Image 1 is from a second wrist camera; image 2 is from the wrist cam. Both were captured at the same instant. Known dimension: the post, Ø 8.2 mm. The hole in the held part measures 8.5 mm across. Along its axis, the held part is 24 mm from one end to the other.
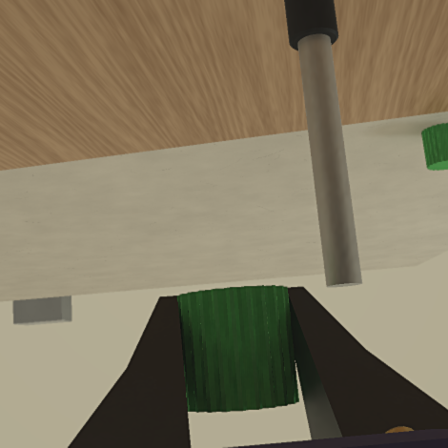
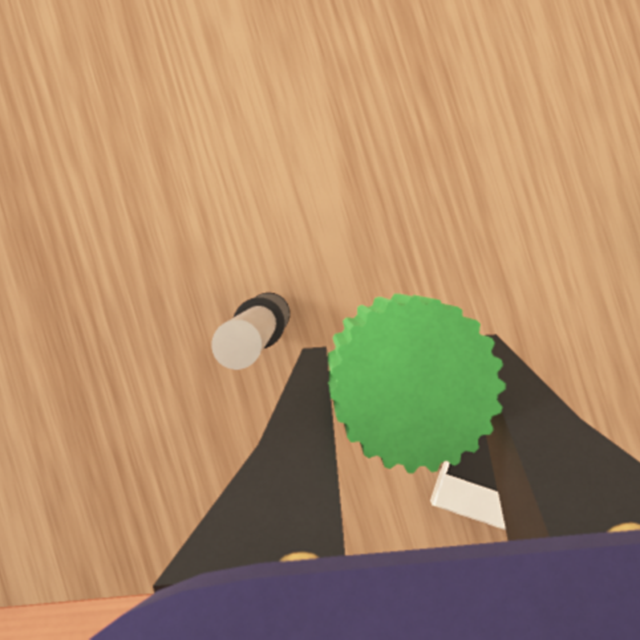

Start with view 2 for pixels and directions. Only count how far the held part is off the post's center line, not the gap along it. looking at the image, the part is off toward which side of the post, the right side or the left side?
the right side

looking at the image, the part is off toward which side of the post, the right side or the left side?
the right side

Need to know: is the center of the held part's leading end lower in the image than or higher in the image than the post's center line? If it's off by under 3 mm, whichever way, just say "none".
Lower

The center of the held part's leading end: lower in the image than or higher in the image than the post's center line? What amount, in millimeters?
3.8 mm lower
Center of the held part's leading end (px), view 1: [232, 292]
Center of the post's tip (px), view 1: [344, 285]
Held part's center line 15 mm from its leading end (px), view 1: [238, 361]
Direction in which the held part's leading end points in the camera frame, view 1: [-0.08, -0.97, 0.22]
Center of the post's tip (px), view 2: [236, 344]
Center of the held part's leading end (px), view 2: [399, 366]
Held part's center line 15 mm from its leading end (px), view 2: [410, 377]
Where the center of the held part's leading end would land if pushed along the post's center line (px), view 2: [399, 366]
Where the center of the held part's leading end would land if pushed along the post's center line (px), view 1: [231, 291]

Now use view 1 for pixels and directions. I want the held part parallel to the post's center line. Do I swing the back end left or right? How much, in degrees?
0°
